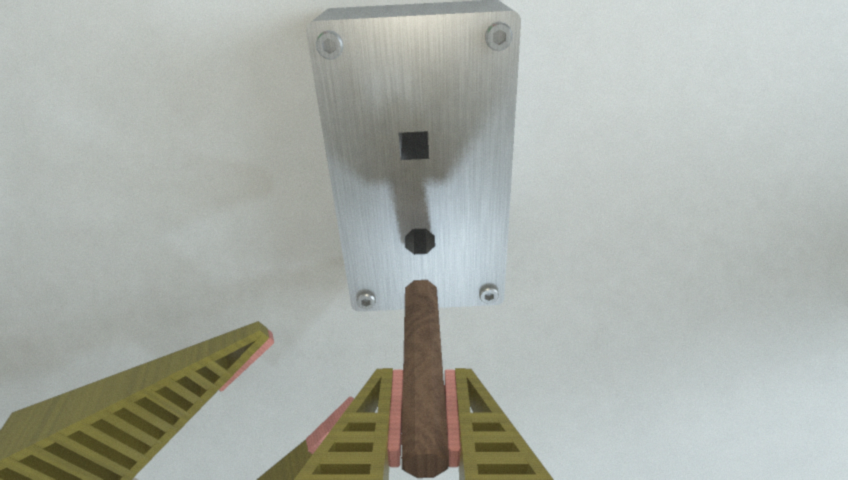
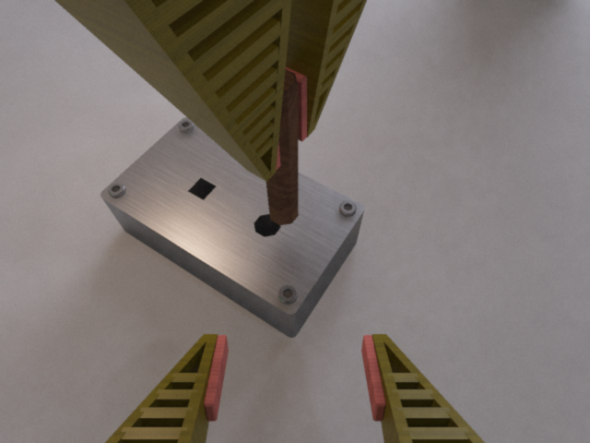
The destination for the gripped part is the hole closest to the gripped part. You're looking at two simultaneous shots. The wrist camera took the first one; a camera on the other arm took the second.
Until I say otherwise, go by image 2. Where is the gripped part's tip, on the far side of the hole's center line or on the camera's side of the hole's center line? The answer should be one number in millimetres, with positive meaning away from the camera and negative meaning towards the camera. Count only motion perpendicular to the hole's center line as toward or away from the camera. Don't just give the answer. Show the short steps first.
Image 2: tip at [283, 214], hole at [267, 225]
Image 1: tip at [420, 291], hole at [419, 241]
Let g be the gap along the axis, d the offset away from image 2's camera, and s the offset to the right in image 2
s ≈ 6.2 mm
In image 2 it looks 3.1 mm out along the axis: 0.53 g + 0.85 d - 0.03 s = 3.1
In image 1 it looks 14.7 mm out along the axis: 0.54 g - 0.55 d + 0.64 s = 14.7
Solving: g = 14.6 mm, d = -5.2 mm
Final answer: -5.2
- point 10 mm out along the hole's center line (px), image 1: [420, 259]
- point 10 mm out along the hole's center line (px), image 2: [265, 210]
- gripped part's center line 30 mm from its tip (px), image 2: [280, 154]
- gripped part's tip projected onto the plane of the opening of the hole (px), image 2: [285, 235]
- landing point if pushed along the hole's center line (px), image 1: [420, 262]

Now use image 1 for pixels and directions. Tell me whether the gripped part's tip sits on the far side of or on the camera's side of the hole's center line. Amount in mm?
far side, 8.1 mm
